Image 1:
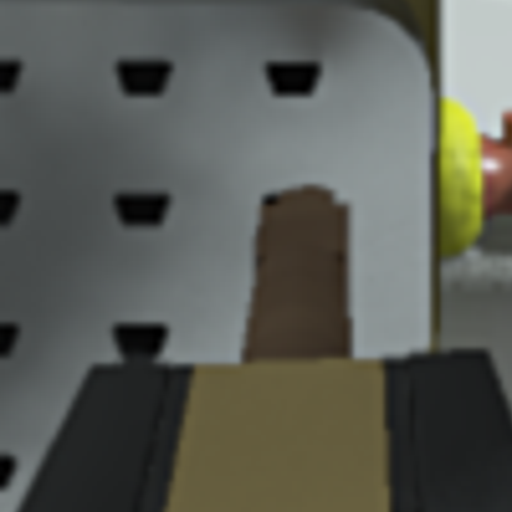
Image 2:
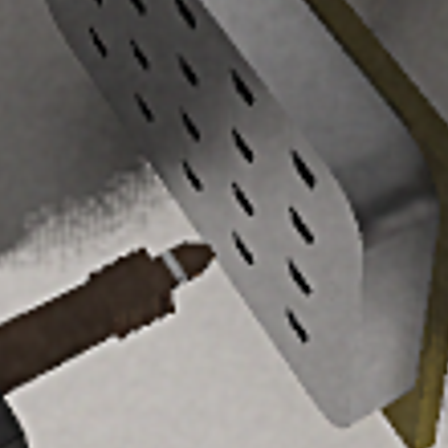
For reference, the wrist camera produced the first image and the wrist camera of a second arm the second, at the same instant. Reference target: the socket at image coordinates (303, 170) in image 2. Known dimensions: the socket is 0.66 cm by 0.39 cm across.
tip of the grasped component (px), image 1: x=308, y=191
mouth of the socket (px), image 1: x=293, y=79
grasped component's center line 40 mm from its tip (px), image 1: x=291, y=447
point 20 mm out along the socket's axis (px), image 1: x=285, y=154
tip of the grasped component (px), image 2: x=212, y=251
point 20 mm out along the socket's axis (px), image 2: x=188, y=229
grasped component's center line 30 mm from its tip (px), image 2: x=32, y=343
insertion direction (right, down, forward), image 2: [0.86, -0.40, 0.33]
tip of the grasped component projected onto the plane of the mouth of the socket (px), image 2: x=310, y=200
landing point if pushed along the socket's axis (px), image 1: x=312, y=122

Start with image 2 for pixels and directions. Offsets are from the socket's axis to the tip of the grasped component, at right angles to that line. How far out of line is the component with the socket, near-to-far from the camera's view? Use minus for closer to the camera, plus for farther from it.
+3.3 mm

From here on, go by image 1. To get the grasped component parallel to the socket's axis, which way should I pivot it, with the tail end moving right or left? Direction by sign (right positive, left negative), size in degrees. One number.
0
